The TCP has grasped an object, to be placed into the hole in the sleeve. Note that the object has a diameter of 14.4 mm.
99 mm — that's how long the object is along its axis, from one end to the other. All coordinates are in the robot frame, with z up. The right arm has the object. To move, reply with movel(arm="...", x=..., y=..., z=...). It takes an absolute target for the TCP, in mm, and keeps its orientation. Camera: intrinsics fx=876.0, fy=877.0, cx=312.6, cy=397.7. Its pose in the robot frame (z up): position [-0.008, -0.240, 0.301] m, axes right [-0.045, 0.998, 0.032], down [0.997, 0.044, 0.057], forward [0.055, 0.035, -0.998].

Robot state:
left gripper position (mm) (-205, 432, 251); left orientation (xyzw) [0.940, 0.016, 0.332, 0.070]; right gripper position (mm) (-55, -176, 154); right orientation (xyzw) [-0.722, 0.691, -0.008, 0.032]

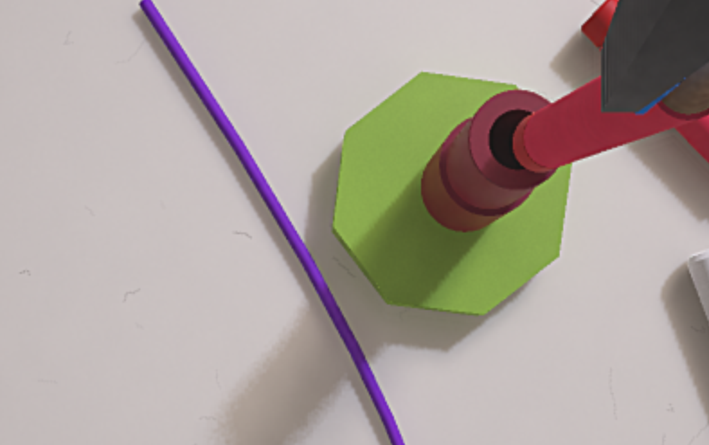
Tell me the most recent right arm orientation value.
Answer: [-0.722, 0.691, -0.008, 0.032]

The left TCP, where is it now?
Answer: (-205, 432, 251)

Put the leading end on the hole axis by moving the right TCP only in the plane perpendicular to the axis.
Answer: movel(arm="right", x=-56, y=-181, z=154)
